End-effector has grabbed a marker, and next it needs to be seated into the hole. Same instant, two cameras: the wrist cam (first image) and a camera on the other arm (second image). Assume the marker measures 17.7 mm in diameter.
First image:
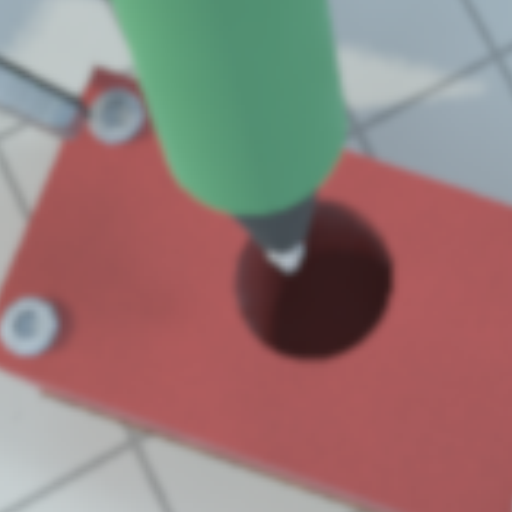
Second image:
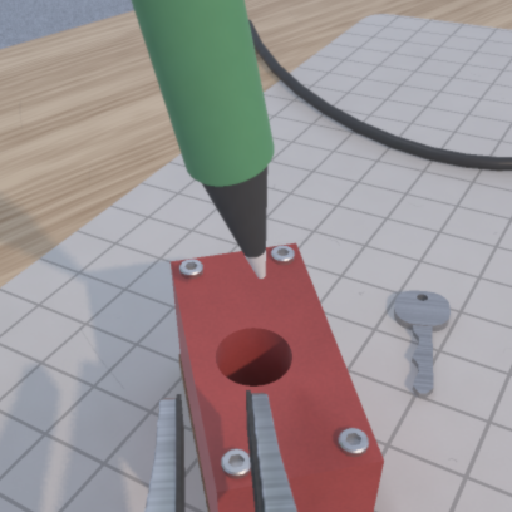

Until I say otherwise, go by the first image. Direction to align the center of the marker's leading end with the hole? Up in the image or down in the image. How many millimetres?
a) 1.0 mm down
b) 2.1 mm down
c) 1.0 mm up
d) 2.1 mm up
d

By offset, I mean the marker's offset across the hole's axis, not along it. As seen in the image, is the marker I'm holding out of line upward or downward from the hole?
downward
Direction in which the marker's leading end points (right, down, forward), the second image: [0.20, 0.65, 0.73]
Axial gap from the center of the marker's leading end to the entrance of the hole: 26.9 mm
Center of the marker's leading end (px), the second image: (261, 275)
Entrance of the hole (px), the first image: (314, 278)
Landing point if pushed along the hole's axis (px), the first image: (313, 296)
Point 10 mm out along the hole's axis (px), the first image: (305, 266)

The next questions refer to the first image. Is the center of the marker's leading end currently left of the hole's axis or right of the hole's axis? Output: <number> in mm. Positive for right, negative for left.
-0.1
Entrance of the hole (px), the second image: (253, 355)
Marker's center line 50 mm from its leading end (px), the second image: (213, 94)
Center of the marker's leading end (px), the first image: (289, 261)
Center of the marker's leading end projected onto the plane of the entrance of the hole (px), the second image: (261, 352)

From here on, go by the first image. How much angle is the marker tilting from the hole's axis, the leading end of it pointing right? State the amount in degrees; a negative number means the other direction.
0
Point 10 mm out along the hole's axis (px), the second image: (253, 329)

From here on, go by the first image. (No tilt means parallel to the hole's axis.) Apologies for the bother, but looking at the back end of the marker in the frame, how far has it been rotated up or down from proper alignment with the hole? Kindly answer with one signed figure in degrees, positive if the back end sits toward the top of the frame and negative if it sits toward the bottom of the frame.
+12°

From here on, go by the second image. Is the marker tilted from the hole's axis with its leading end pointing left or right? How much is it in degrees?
Right, 10°

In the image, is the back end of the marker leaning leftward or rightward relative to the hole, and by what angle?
Leftward, 10°

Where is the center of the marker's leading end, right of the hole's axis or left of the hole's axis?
Right
